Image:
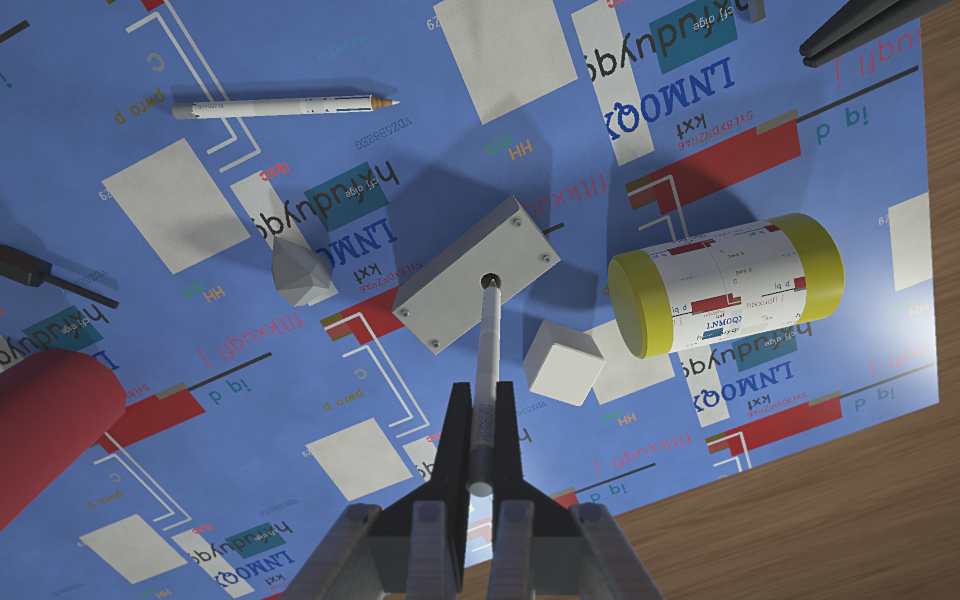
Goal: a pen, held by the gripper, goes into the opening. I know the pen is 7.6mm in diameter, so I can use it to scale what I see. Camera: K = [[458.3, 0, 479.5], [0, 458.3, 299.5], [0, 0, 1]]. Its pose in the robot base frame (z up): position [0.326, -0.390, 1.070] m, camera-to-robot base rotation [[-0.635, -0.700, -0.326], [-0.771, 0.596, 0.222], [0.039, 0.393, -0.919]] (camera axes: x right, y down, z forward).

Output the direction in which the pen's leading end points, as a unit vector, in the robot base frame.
[0.03, -0.14, -0.99]
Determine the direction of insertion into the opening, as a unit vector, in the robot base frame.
[0.00, 0.00, -1.00]
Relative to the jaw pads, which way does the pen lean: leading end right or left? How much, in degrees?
0.0°
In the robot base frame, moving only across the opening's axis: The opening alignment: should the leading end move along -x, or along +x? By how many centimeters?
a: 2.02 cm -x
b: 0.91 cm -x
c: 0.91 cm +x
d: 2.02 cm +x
b
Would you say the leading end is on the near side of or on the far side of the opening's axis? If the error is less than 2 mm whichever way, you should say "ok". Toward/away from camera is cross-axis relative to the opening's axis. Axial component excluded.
near side
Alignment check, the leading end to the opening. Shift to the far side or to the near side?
far side
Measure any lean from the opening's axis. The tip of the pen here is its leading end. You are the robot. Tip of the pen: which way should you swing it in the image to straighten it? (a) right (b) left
b
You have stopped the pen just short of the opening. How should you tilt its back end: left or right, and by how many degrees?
Right, 6.2°
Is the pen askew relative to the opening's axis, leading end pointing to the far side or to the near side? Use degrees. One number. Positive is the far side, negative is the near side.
-5.7
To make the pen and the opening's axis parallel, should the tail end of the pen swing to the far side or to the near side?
near side
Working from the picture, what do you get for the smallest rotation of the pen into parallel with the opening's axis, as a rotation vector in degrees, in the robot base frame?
[8, 2, 0]
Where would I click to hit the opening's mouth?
(490, 282)
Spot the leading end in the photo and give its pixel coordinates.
(493, 279)
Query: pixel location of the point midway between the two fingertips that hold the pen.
(485, 408)
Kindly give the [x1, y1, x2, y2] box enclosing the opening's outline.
[480, 273, 500, 291]
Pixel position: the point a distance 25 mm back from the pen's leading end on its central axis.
(491, 306)
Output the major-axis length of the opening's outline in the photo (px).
20 px
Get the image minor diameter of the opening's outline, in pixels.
18 px
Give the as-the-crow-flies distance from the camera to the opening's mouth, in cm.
24.2 cm
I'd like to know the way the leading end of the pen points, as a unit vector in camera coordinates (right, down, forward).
[0.05, -0.50, 0.87]
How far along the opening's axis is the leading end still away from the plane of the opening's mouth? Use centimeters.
2.57 cm
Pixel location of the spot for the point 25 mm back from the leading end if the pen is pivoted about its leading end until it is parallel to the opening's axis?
(496, 300)
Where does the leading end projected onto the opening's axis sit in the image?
(493, 302)
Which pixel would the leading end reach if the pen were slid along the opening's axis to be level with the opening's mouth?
(489, 262)
